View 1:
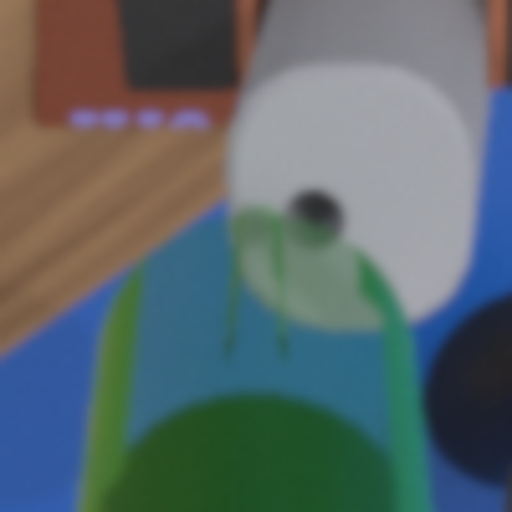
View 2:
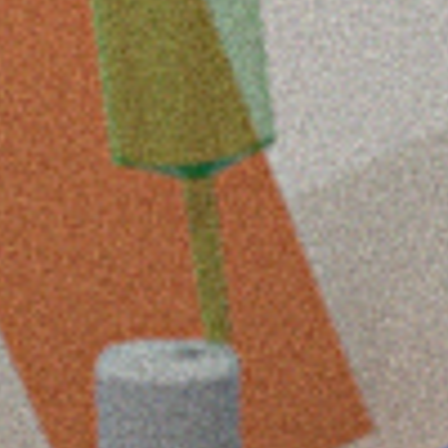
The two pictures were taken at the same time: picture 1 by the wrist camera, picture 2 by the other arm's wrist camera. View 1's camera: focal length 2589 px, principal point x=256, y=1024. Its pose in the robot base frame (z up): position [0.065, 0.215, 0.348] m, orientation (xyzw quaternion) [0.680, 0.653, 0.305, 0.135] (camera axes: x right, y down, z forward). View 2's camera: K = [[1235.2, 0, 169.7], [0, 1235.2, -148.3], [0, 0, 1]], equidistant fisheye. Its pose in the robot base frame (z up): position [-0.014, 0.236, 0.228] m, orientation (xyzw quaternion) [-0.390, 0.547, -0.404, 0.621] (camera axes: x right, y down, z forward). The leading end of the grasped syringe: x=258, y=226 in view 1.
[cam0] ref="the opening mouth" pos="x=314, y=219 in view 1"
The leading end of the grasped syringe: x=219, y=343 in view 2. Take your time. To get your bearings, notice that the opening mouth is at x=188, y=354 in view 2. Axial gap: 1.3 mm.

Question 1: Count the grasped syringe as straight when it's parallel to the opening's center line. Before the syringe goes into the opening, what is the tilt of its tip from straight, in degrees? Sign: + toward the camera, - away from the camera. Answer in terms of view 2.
-4°
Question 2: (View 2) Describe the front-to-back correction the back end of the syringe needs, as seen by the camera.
Leaning away from the camera
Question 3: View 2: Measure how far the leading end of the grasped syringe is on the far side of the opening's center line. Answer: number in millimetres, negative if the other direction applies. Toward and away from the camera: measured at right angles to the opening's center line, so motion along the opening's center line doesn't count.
-0.1
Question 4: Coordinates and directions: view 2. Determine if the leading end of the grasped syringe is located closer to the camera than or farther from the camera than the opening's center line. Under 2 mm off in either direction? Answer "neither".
neither
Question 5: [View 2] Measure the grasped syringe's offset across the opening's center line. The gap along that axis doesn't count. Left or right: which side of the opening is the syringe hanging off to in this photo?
right
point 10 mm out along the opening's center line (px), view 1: x=298, y=287
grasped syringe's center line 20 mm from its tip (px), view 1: x=256, y=349
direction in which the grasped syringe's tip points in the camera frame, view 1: [0.00, -0.61, 0.79]
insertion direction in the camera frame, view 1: [0.12, -0.65, 0.75]
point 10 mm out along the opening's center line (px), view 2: x=187, y=270
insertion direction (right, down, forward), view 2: [0.01, 0.99, -0.16]
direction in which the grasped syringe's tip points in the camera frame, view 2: [0.13, 0.99, -0.10]
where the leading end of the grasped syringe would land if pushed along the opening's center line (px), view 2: x=219, y=354
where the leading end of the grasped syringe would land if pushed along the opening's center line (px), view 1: x=260, y=217
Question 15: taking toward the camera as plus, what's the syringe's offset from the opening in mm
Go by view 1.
-0.8 mm
